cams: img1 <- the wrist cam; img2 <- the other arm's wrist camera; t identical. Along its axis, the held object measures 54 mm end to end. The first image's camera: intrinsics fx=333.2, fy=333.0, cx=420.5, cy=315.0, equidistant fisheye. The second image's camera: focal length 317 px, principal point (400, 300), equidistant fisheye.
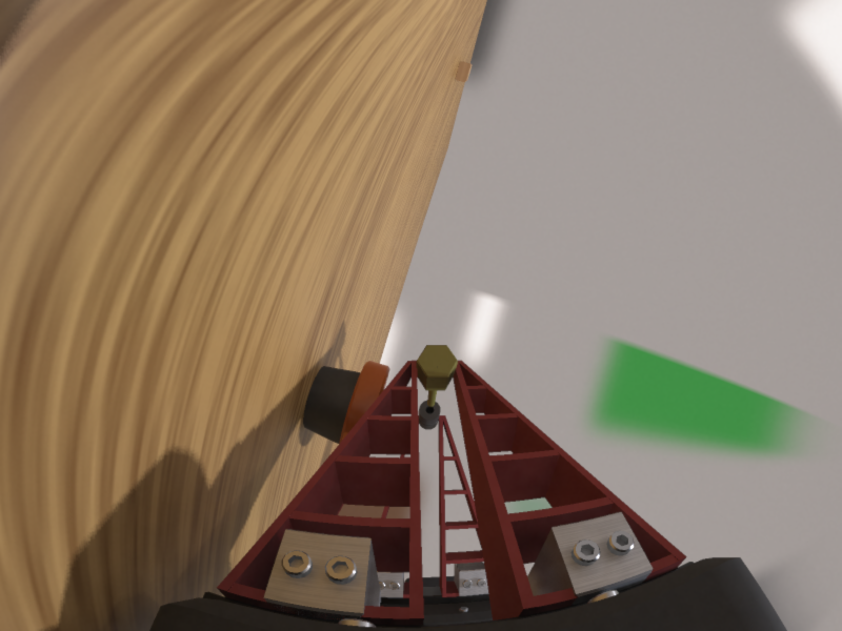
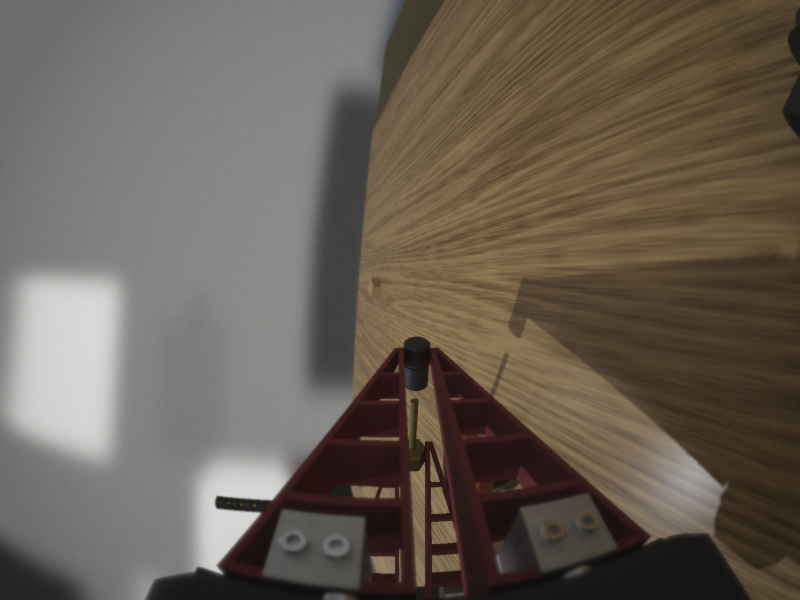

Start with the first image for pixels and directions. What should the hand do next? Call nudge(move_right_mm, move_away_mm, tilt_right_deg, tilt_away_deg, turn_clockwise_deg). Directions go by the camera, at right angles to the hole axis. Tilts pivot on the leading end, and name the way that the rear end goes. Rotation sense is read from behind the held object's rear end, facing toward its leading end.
nudge(0.0, 0.0, 0, 0, 0)
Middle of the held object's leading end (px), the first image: (430, 403)
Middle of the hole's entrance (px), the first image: (429, 409)
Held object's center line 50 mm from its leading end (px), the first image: (436, 364)
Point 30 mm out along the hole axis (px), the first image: (432, 391)
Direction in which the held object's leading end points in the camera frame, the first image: [-0.02, 0.55, 0.83]
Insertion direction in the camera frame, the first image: [-0.02, 0.56, 0.83]
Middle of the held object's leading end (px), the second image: (414, 401)
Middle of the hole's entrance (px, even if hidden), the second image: (415, 382)
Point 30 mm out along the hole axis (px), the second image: (413, 423)
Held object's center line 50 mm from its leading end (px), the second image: (411, 458)
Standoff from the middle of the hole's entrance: 12 mm
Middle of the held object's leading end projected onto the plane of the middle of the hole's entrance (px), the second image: (415, 382)
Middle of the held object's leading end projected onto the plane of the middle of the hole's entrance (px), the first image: (429, 409)
